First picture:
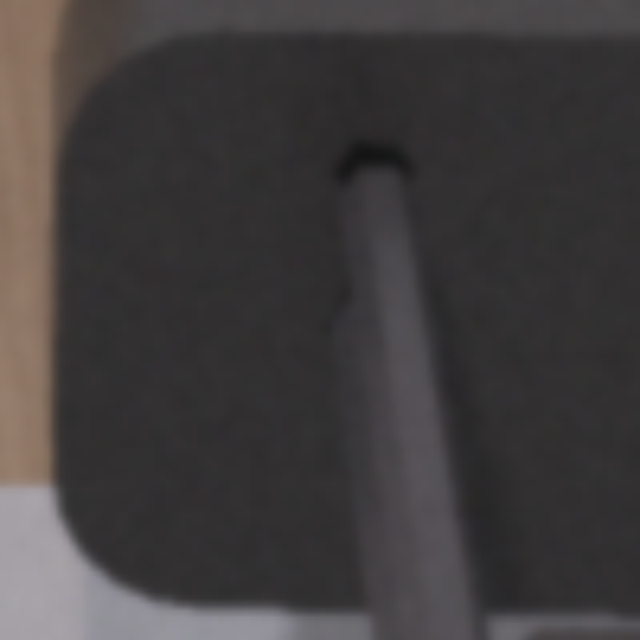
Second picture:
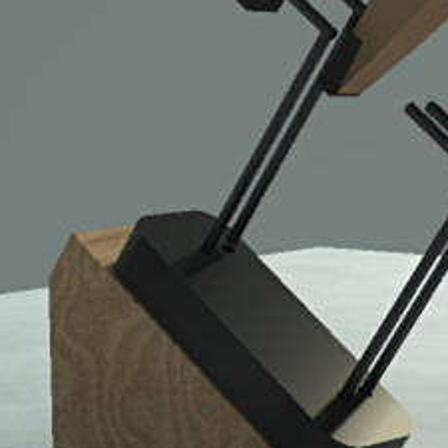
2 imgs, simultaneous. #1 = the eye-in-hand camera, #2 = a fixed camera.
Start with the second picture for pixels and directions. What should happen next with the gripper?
It's lined up and straight, so slide it straight in.
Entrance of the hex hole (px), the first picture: (374, 178)
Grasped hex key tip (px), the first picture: (377, 196)
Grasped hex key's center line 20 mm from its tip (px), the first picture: (411, 419)
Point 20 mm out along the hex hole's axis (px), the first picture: (409, 398)
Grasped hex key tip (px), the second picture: (230, 242)
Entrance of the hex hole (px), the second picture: (227, 248)
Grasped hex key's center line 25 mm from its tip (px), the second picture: (277, 159)
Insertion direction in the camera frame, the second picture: [-0.46, 0.75, 0.47]
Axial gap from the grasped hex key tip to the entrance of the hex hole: 0.17 cm
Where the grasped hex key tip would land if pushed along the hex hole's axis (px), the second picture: (227, 248)
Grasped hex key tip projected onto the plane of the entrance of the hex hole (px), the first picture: (374, 179)
